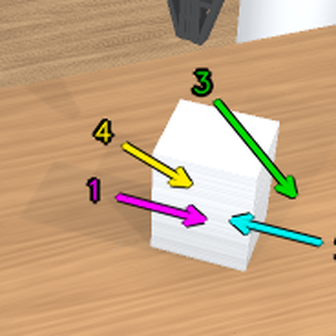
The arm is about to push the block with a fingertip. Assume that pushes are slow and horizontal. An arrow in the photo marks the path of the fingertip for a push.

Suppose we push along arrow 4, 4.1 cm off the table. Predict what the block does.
It slides, and turns counterclockwise by about 15° (seen from above).
